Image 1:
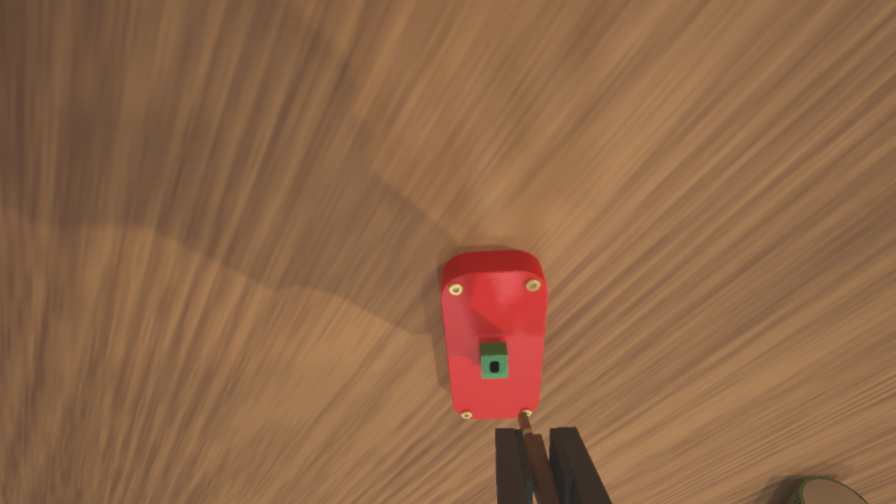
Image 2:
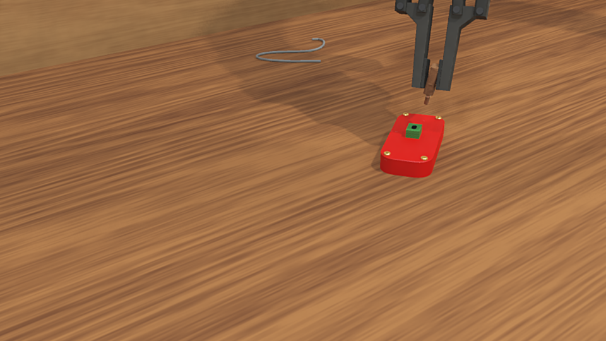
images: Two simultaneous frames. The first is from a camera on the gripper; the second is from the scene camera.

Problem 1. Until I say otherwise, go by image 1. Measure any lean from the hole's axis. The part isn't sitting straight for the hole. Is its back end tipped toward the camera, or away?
Away
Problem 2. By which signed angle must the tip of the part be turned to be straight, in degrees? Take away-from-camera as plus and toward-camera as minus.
+6°
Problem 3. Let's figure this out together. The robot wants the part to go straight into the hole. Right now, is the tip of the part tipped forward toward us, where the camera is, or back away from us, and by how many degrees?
Forward toward us, 6 degrees.
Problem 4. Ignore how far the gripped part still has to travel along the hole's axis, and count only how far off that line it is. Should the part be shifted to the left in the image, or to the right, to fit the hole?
It should be shifted to the left.
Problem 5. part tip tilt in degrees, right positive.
-9
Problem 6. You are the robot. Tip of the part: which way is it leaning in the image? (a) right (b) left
b
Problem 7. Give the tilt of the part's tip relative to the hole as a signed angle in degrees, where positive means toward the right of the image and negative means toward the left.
-9°
